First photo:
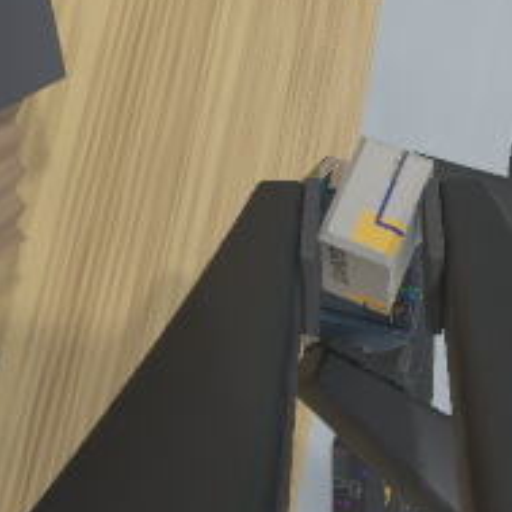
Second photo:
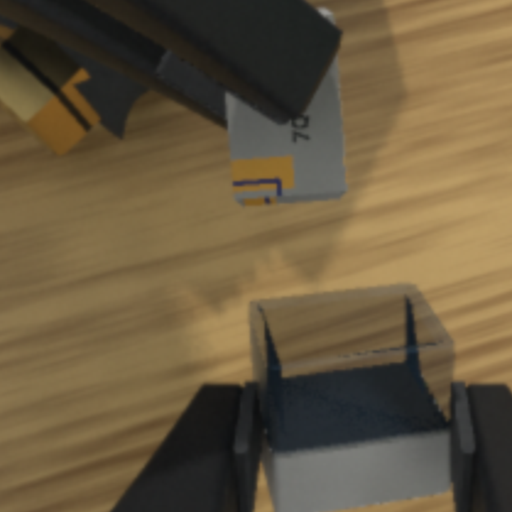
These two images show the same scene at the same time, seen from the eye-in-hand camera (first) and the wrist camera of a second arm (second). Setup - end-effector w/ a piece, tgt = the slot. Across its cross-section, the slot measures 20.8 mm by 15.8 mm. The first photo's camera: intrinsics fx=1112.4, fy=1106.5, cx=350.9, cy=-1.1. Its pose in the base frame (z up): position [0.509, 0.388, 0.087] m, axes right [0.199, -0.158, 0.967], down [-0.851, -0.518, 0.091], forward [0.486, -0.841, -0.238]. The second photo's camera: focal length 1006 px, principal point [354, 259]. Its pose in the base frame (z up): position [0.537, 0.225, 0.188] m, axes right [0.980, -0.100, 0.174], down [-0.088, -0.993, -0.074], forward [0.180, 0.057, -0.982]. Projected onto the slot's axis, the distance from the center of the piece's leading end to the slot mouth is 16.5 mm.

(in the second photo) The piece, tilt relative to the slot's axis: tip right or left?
right

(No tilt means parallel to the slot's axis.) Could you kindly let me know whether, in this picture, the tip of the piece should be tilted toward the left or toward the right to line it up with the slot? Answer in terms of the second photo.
The tip should be tilted toward the left.

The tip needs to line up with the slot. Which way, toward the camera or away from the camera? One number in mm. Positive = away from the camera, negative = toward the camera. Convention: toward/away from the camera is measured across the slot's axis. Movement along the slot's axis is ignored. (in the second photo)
-2.6

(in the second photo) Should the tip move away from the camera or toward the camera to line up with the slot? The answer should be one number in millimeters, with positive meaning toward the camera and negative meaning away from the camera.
+2.6

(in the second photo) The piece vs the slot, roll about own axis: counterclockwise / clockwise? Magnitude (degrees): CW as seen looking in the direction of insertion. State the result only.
clockwise, 13°

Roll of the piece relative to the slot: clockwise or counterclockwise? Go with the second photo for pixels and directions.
clockwise

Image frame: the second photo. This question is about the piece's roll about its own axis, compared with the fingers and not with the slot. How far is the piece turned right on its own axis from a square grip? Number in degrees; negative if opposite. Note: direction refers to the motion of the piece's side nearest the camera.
-23

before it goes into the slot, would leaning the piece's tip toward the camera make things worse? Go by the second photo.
yes

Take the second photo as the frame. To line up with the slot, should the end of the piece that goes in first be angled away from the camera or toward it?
away

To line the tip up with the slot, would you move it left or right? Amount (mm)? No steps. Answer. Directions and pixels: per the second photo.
right, 6.7 mm

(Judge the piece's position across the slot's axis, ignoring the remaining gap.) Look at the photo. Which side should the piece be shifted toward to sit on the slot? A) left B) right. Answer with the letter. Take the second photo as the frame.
B

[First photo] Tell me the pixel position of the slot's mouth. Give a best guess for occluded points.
[369, 246]

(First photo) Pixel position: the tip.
[375, 256]

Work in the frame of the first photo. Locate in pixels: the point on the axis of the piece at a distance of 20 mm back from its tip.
[375, 207]

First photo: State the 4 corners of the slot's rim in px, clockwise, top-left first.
[333, 169], [426, 195], [406, 326], [307, 300]

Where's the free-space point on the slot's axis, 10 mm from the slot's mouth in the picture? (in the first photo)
[391, 231]

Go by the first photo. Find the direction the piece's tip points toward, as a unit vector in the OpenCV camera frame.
[0.02, 0.50, 0.87]

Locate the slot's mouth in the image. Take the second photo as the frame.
[347, 321]

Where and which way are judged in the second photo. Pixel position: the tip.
[293, 202]

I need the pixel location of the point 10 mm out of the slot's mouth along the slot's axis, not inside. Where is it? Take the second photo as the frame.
[345, 253]

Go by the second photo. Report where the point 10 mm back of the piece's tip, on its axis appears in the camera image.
[287, 125]

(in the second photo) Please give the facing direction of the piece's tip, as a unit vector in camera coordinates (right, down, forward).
[0.07, 0.99, 0.08]

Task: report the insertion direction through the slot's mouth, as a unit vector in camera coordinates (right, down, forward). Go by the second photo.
[0.02, 0.91, 0.41]

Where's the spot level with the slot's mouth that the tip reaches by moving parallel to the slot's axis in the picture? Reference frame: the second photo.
[298, 314]

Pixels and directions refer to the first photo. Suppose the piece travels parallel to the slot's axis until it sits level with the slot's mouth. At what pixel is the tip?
[339, 278]
